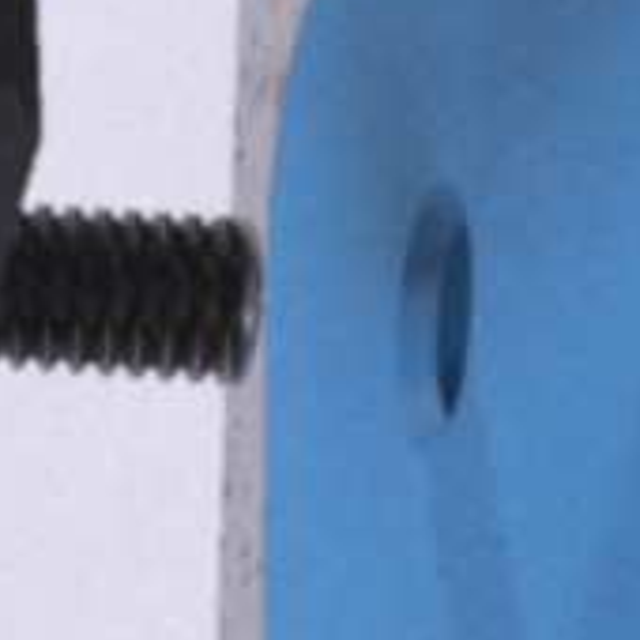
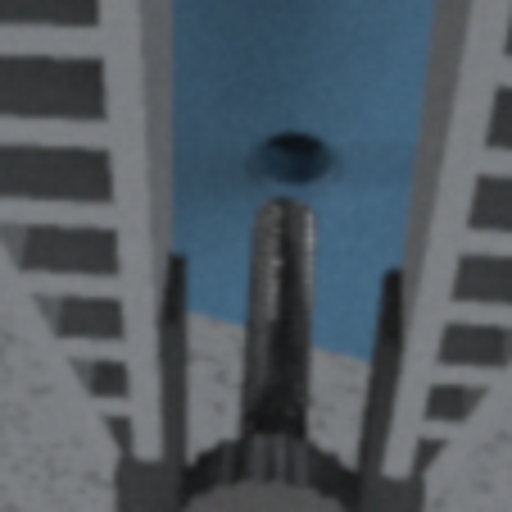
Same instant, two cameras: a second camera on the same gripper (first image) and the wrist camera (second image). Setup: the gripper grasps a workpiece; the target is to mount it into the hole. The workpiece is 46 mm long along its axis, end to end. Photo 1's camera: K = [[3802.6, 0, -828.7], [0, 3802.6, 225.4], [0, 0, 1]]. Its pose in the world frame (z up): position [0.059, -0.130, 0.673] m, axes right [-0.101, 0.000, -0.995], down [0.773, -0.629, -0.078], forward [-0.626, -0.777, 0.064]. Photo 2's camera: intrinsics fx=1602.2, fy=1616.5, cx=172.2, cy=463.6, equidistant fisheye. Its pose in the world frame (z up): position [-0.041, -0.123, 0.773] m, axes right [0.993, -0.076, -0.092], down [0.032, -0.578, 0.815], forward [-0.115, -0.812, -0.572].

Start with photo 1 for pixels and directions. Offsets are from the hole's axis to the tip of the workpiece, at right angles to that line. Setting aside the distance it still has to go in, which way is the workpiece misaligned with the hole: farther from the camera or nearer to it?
Farther
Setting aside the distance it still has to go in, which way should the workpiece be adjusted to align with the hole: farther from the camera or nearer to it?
Nearer
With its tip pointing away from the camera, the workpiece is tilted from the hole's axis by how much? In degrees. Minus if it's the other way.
0
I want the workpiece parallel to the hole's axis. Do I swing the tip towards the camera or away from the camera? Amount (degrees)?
0°
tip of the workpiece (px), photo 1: (243, 302)
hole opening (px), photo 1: (432, 317)
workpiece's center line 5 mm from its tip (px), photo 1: (131, 294)
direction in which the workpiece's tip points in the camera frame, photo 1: [1.00, 0.07, -0.06]
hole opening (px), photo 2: (294, 166)
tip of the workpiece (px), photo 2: (285, 217)
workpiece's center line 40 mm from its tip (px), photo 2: (269, 489)
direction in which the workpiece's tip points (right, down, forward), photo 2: [0.09, -0.82, 0.57]
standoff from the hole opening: 8.1 mm
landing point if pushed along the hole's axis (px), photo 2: (288, 171)
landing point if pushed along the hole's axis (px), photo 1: (426, 316)
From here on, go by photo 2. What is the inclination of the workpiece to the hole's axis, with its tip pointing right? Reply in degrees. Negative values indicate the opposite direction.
0
